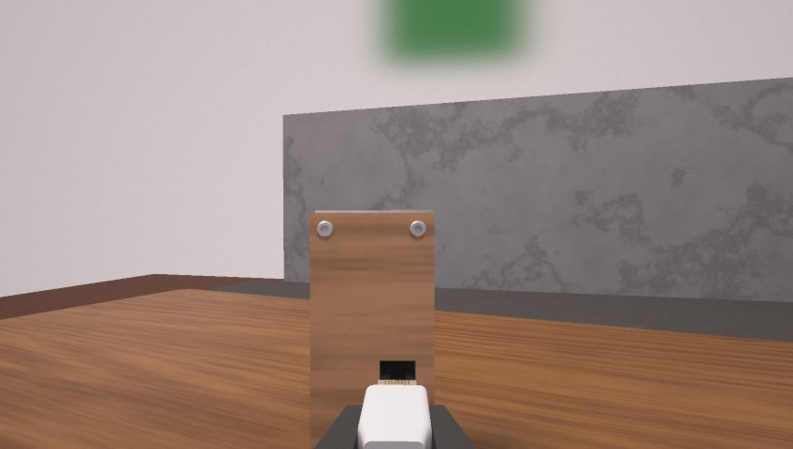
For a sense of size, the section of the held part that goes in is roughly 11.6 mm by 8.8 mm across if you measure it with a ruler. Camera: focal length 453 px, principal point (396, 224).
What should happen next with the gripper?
It's lined up and straight, so push it straight in.

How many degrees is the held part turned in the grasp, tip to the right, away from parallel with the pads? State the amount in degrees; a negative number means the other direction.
+1

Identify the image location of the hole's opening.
(397, 371)

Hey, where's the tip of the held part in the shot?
(397, 390)

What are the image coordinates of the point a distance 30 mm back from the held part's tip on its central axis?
(395, 438)

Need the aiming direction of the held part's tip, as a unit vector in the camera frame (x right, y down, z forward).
[0.02, -0.01, 1.00]

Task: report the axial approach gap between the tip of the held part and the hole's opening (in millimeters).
16.8 mm

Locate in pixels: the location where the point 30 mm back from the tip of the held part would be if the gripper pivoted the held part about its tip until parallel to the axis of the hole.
(396, 438)

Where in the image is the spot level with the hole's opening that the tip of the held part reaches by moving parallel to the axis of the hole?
(397, 371)

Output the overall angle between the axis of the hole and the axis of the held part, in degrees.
0°
